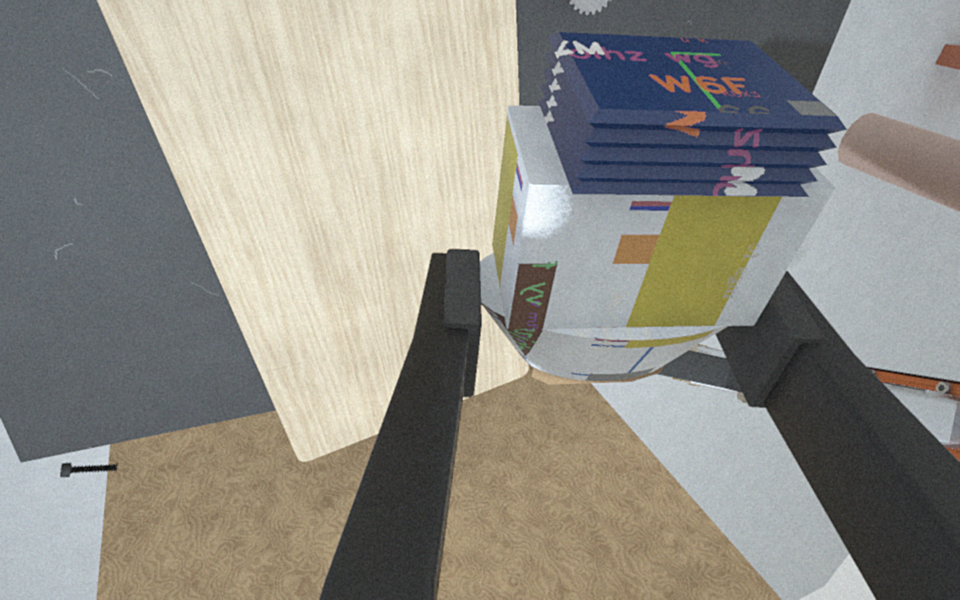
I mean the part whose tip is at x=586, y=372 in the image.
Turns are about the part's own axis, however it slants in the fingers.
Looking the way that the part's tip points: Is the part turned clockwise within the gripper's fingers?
no
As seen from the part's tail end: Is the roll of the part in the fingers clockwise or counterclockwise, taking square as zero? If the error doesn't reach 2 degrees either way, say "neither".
counterclockwise
